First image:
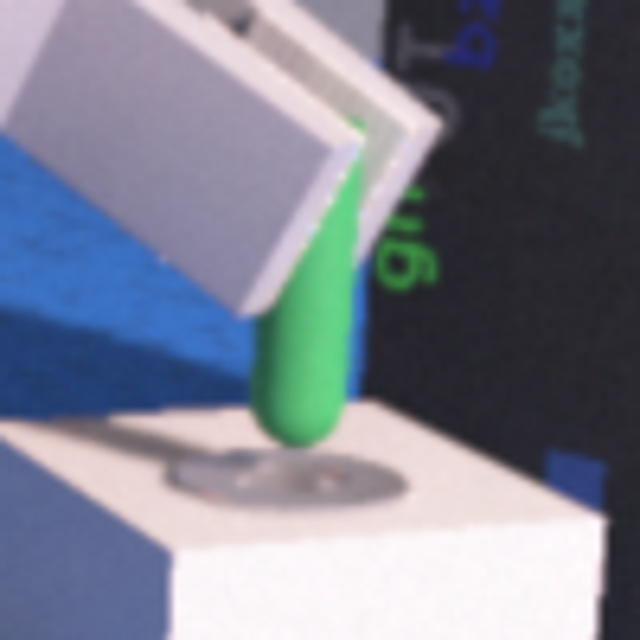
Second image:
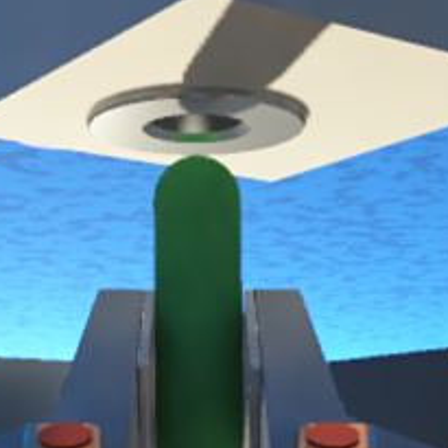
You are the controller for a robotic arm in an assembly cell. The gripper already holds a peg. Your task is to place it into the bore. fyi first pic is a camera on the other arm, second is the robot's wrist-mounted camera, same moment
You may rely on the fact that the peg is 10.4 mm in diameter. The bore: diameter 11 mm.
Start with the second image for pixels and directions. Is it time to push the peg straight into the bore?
Yes. It's lined up and straight, so guide it straight in.
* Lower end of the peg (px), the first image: (293, 446)
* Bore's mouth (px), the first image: (291, 476)
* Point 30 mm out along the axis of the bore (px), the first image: (307, 203)
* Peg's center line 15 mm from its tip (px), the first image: (303, 311)
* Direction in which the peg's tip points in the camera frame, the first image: [-0.06, 0.96, 0.27]
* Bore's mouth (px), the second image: (196, 129)
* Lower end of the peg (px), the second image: (196, 157)
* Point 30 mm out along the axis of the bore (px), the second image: (198, 381)
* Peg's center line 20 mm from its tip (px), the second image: (198, 325)
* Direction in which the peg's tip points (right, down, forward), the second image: [-0.01, -1.00, 0.05]
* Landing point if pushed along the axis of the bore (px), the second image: (196, 129)
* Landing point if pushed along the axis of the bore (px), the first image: (292, 476)

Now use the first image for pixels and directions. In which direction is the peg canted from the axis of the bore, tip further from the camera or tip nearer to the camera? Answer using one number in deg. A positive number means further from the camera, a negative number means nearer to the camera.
0
